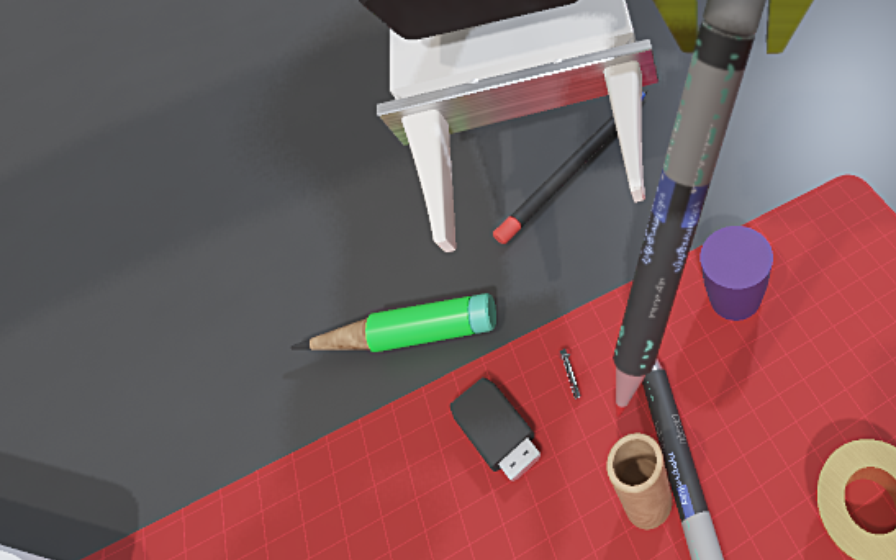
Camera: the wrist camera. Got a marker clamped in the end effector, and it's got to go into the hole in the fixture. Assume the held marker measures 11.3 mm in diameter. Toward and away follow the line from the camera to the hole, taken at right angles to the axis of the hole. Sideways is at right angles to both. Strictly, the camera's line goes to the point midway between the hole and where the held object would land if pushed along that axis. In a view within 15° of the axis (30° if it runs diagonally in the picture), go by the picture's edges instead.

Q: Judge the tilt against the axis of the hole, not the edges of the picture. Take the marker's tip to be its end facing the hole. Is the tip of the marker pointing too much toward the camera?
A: Yes

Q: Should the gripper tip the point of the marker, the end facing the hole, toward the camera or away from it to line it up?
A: Away from it

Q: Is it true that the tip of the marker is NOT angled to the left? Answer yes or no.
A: no

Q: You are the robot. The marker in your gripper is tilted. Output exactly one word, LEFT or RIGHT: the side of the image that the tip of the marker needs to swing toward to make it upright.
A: RIGHT
